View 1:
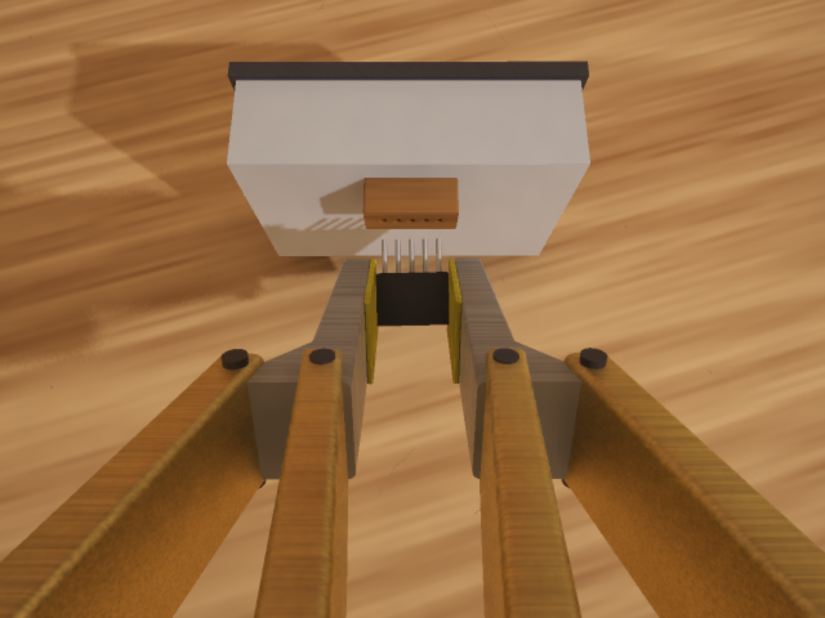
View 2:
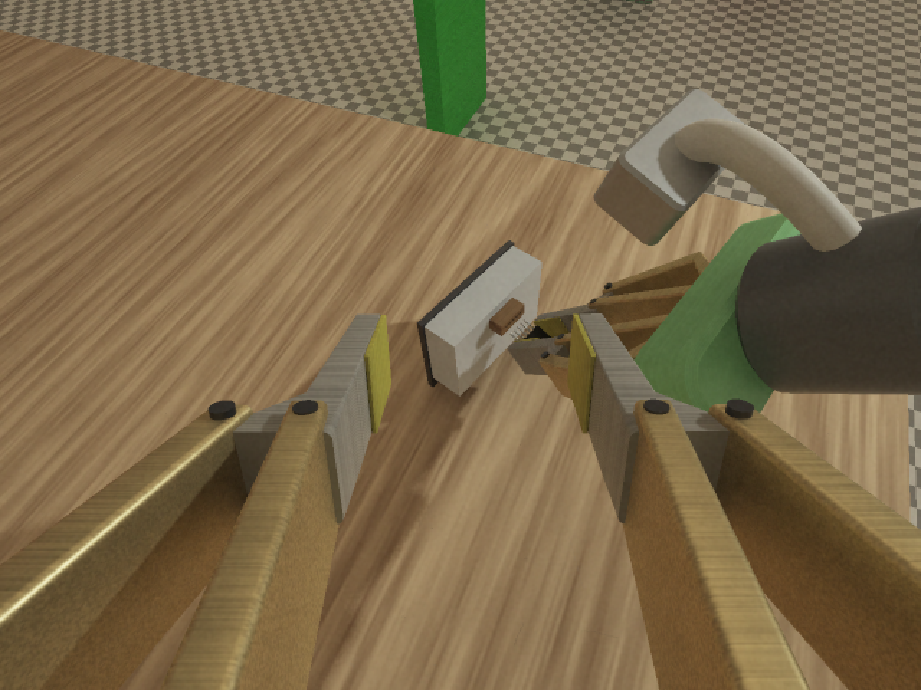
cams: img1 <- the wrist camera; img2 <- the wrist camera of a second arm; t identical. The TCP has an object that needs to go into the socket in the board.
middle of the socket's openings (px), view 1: (411, 220)
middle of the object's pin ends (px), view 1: (411, 239)
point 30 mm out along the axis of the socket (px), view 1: (411, 335)
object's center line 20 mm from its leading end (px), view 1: (413, 316)
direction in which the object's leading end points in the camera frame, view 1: [-0.02, -1.00, -0.02]
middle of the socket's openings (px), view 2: (513, 320)
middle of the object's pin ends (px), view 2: (517, 326)
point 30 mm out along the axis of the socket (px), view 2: (552, 344)
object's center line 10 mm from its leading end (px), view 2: (529, 336)
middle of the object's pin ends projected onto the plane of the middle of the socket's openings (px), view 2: (513, 323)
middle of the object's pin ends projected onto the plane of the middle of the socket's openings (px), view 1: (411, 227)
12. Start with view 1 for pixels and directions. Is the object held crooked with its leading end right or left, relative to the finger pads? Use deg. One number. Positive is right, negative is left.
-1
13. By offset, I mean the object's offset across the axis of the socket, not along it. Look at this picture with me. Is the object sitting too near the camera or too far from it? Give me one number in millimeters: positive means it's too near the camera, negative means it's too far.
-4 mm
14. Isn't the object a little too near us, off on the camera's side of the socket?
No
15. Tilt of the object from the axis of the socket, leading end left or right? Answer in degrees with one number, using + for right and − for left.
-1
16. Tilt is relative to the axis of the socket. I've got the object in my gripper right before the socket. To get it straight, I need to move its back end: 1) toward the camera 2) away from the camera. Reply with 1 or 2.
1
